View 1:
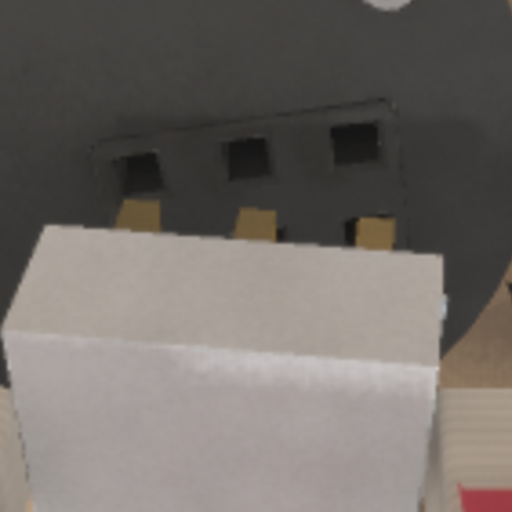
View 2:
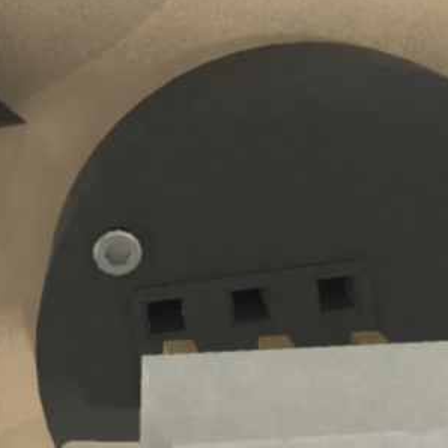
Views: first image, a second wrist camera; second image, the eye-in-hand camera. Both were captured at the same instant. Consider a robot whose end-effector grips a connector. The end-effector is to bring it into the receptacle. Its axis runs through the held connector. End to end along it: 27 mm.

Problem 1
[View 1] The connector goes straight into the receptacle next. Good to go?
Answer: No. Swing the connector's rear end 7° right, pivoting on its leading end. Twist it 9° counterclockwise, as seen from its rear end. Then guide it straight in.
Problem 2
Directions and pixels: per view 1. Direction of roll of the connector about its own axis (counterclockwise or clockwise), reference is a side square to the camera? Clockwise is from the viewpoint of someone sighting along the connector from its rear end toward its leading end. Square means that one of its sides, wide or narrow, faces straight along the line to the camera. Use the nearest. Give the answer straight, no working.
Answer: counterclockwise
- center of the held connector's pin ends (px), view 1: (258, 271)
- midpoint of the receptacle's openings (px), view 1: (254, 208)
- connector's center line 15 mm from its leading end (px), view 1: (238, 364)
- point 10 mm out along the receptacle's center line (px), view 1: (254, 261)
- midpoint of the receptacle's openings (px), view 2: (256, 346)
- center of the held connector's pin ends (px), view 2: (269, 393)
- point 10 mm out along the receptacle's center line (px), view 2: (270, 386)
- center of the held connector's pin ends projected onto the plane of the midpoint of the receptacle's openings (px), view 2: (253, 345)
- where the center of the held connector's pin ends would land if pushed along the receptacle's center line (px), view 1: (258, 209)
